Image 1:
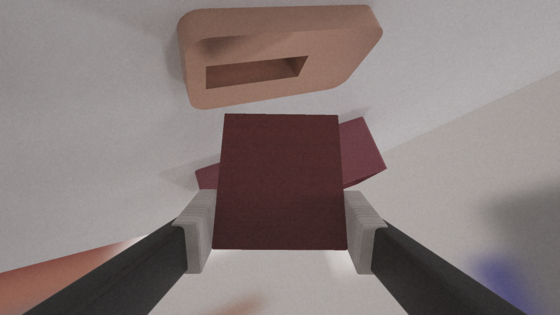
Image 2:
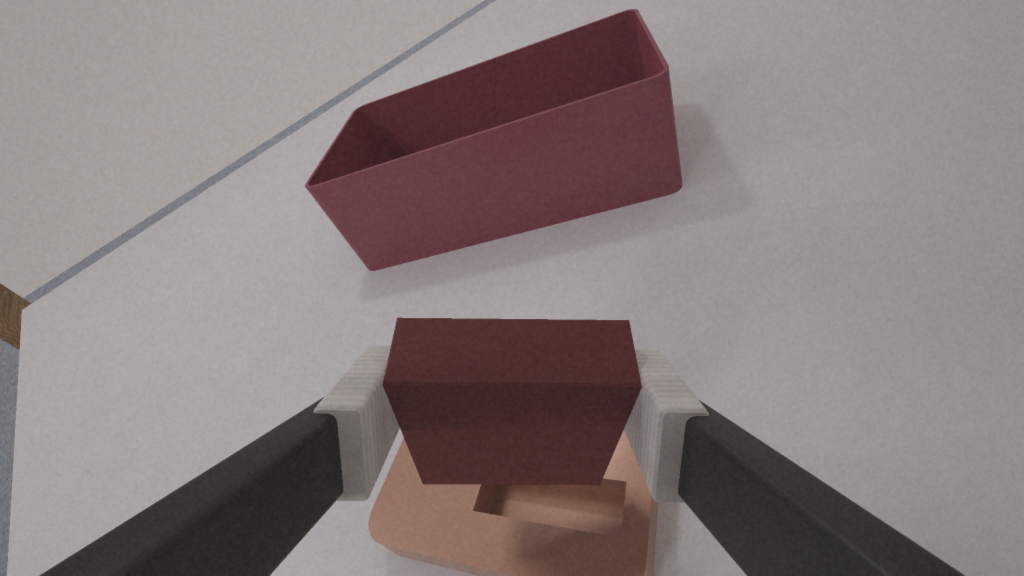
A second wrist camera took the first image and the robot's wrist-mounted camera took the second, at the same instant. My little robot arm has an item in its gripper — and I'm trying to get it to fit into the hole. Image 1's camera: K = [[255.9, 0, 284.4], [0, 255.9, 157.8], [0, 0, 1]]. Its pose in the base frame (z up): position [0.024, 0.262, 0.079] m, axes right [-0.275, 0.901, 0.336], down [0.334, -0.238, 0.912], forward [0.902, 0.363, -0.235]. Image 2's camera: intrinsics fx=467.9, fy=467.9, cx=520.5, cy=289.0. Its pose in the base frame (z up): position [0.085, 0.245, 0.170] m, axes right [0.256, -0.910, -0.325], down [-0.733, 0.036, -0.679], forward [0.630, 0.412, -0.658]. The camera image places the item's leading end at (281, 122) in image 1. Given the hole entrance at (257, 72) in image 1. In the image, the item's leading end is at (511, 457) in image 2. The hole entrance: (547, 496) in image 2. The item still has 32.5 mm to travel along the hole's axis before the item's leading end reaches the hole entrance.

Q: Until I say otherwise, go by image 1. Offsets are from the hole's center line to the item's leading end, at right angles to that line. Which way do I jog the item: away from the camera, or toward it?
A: toward
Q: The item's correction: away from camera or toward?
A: Toward the camera.
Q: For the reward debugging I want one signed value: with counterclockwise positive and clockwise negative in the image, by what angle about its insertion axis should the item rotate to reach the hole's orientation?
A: -15°
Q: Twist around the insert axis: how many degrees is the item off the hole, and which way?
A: 15°, counterclockwise
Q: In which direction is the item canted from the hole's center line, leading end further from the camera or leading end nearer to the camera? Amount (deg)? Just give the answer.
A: further, 8 degrees
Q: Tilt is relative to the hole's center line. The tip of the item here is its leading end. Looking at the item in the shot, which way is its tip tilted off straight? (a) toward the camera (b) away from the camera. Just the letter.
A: b
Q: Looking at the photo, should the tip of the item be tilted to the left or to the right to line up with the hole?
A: To the left.
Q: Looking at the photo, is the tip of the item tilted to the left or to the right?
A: To the right.
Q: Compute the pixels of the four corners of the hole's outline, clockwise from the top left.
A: (205, 66), (308, 55), (297, 76), (205, 89)
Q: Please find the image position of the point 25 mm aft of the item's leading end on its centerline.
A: (280, 166)
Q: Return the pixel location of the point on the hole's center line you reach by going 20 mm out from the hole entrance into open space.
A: (269, 102)
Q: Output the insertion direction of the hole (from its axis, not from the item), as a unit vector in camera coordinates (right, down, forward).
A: [-0.34, -0.91, 0.24]
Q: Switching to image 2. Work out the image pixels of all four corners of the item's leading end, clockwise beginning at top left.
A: (431, 431), (592, 432), (597, 484), (425, 483)
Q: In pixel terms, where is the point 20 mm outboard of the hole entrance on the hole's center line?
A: (530, 474)
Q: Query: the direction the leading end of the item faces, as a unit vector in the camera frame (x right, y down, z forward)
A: [-0.02, 0.66, 0.75]
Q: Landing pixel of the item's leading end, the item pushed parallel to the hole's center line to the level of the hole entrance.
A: (540, 494)
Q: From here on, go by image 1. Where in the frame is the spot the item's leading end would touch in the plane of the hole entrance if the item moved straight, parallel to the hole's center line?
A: (262, 72)
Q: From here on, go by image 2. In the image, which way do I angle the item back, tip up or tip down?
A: Tip down
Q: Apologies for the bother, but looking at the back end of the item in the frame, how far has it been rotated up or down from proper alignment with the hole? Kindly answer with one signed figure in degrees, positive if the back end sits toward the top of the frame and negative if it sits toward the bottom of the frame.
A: -5°
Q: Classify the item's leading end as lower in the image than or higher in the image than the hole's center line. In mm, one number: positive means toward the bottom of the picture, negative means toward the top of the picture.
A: -1
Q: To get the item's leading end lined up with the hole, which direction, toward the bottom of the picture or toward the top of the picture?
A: down
